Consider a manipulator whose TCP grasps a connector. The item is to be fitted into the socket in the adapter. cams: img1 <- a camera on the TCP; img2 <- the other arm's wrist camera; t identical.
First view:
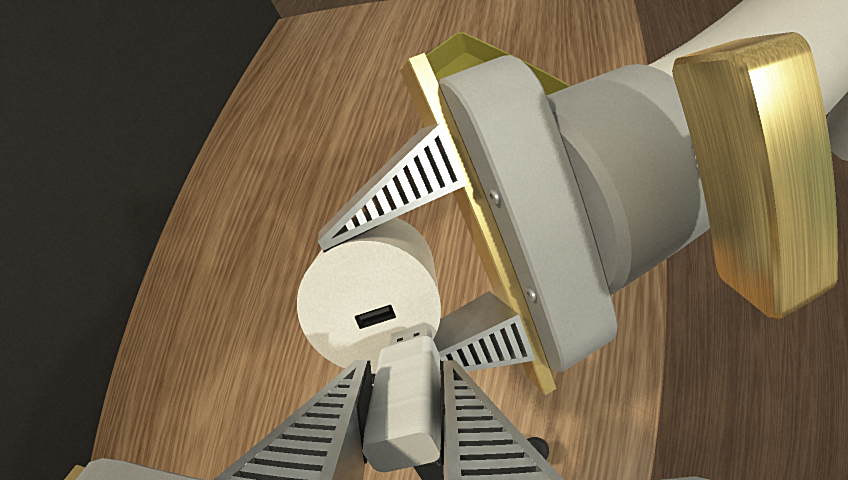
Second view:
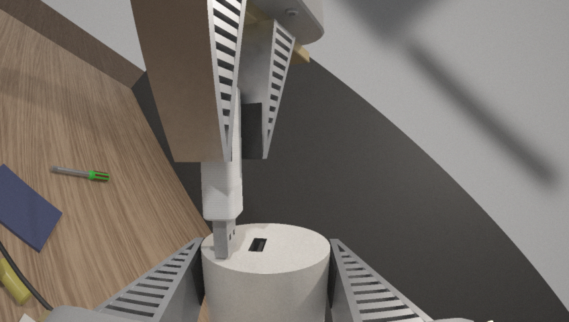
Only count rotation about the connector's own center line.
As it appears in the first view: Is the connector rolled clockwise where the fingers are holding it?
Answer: No
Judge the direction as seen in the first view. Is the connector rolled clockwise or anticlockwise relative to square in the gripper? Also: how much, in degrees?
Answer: 20° anticlockwise
